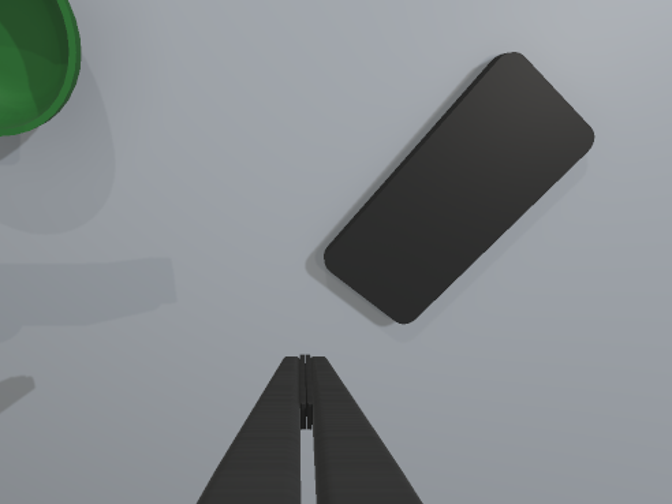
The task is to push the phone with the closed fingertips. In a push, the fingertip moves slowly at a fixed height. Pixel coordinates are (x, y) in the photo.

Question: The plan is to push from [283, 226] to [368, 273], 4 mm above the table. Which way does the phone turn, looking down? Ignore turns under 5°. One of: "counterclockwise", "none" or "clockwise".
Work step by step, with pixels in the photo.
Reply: In the photo, it goes mostly right.
The center of mass is at [449, 202].
The push's line passes below the center of mass.
Pushing right, below the center of mass, turns it counterclockwise.
Answer: counterclockwise
